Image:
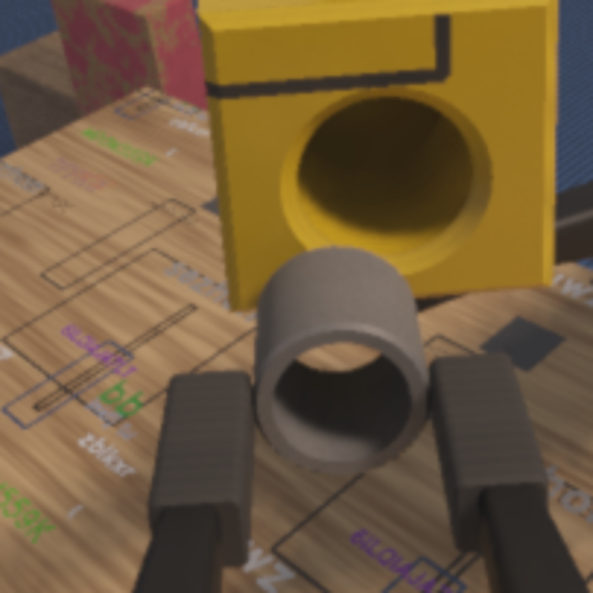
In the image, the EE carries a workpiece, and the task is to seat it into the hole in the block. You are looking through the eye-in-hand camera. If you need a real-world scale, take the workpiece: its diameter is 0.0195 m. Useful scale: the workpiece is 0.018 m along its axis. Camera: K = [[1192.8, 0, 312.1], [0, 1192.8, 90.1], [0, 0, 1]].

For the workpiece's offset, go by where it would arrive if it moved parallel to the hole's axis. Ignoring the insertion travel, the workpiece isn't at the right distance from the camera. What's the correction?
Bring it closer to the camera.
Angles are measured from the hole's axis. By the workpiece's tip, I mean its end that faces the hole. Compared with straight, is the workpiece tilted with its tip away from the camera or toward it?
It's tilted with its tip away from the camera.
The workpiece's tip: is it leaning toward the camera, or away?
away
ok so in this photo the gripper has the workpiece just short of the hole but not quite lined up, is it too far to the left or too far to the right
too far to the left
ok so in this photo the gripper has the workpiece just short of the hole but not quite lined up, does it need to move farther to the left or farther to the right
farther to the right
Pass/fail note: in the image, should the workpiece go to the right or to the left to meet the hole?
To the right
